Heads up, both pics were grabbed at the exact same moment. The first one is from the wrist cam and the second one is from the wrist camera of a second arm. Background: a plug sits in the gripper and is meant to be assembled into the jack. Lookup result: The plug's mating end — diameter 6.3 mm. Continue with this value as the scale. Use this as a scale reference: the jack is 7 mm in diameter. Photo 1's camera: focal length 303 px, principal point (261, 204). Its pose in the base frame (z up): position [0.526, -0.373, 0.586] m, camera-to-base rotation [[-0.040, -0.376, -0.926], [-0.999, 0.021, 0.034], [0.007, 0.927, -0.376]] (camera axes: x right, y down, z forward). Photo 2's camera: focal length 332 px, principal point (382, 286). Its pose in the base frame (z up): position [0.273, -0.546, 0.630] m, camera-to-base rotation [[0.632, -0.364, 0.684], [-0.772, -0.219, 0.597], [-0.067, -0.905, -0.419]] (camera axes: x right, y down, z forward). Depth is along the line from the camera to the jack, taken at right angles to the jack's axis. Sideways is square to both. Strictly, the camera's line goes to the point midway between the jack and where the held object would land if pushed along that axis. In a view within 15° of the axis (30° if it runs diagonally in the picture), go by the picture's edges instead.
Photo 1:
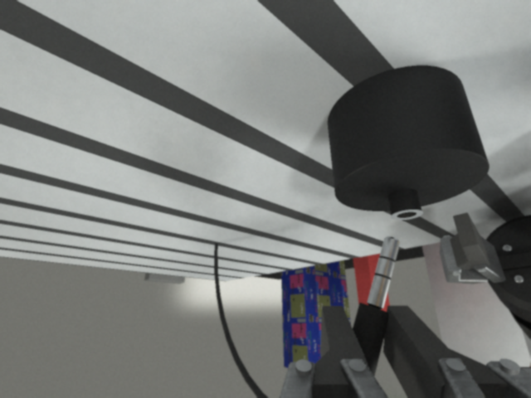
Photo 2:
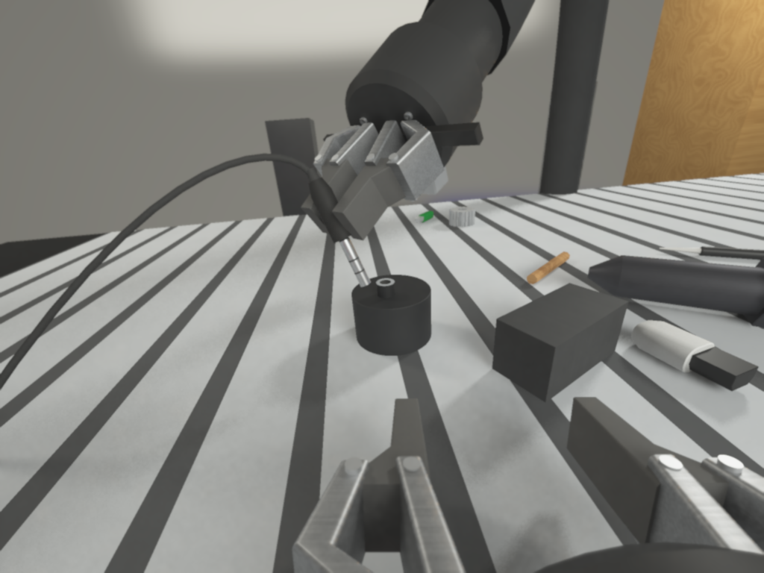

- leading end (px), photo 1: (392, 238)
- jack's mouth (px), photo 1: (406, 214)
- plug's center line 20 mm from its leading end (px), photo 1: (380, 283)
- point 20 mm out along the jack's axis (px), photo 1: (417, 267)
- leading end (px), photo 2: (366, 285)
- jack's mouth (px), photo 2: (385, 282)
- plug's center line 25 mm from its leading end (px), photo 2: (347, 246)
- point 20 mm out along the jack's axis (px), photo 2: (383, 251)
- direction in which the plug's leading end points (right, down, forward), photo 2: [0.41, 0.87, 0.27]
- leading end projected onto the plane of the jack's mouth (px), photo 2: (367, 292)
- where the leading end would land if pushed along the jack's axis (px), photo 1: (390, 228)

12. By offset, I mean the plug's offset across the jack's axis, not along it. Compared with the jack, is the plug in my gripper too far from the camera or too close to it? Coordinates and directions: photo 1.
It's too far from the camera.

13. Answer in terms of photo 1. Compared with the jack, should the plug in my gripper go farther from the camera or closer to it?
It should go closer to the camera.

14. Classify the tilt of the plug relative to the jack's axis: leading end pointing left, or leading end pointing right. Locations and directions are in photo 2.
right

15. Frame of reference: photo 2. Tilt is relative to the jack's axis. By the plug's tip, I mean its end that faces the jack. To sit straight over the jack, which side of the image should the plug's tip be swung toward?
Left
